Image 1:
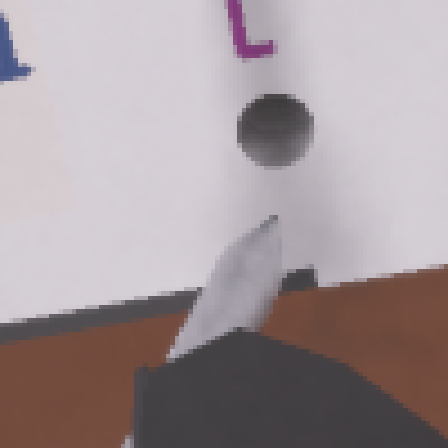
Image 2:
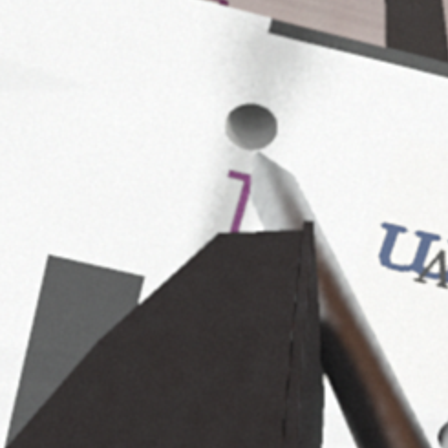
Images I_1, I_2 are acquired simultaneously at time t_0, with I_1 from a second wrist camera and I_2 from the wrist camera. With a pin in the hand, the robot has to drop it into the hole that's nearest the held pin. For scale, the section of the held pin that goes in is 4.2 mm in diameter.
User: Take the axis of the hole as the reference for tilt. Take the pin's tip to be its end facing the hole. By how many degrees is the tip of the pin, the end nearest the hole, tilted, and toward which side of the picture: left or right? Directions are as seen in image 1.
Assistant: 17° to the right
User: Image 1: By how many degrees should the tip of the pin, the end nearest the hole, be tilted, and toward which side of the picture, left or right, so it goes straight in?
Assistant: 17° to the left
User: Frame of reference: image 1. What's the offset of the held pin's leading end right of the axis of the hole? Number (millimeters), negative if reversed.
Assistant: -0.6
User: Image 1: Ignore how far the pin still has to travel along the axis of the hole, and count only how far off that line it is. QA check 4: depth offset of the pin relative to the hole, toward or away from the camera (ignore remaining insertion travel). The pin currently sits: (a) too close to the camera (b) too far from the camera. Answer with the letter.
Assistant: b
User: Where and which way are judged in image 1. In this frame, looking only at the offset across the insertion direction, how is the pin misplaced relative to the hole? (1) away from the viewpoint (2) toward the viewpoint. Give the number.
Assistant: 1
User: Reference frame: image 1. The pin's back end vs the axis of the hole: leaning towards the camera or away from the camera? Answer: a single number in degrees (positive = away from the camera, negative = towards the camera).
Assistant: 7
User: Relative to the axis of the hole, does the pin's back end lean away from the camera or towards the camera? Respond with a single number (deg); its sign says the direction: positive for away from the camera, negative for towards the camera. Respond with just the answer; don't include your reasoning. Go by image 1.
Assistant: 7
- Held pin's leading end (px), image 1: x=275, y=219
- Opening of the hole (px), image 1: x=275, y=130
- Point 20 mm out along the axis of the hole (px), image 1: x=287, y=248
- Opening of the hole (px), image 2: x=251, y=127
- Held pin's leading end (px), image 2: x=257, y=154
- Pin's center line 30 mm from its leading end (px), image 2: x=359, y=373
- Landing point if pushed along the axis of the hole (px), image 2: x=265, y=105
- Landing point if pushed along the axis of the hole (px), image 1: x=270, y=169
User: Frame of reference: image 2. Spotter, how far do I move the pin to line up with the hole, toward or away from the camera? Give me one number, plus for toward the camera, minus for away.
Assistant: -2.5 mm
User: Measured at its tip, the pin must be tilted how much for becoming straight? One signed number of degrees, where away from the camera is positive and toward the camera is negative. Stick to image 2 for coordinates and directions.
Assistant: -4°
